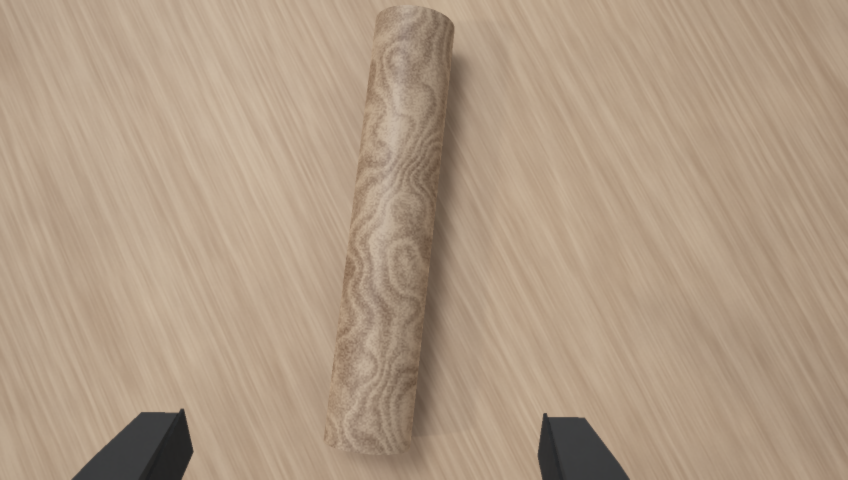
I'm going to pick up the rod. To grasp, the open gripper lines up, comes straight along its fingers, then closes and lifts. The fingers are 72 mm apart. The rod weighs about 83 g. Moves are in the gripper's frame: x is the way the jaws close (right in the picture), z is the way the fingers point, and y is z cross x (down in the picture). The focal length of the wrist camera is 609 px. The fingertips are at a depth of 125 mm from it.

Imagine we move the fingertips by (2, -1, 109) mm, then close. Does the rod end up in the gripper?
No.

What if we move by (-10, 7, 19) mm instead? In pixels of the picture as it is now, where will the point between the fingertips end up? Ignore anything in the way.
(330, 392)

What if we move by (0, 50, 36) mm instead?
(380, 464)

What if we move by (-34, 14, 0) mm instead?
(209, 479)

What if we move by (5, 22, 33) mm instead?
(397, 402)
